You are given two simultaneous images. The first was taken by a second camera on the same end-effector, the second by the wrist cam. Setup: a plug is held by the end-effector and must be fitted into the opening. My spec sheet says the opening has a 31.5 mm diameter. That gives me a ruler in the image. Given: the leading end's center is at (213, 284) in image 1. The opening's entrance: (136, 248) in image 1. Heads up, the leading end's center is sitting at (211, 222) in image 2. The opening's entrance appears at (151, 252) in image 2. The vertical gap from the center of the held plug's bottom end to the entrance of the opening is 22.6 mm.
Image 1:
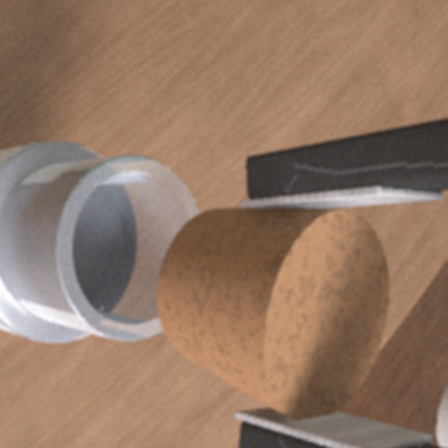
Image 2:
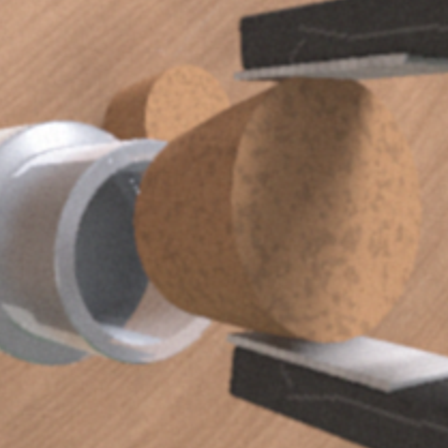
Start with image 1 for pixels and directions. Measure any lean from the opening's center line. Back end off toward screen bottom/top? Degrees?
Toward screen bottom, 5°
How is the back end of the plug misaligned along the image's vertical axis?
Tilted down
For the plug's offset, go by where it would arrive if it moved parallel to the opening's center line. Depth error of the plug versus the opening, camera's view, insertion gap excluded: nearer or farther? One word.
farther
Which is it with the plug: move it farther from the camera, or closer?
Move it closer to the camera, 3.7 mm.
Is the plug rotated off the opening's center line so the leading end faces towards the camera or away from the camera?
Towards
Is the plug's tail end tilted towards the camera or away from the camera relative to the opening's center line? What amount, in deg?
4° away
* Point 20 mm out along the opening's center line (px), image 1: (193, 253)
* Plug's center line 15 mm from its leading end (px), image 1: (268, 300)
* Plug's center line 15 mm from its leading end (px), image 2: (267, 215)
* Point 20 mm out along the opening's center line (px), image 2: (217, 259)
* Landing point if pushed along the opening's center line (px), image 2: (136, 220)
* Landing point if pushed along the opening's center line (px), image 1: (147, 275)
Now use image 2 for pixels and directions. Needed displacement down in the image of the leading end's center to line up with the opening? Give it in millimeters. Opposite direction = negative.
5.3
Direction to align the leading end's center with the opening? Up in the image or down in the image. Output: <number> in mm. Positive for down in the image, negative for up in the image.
5.3
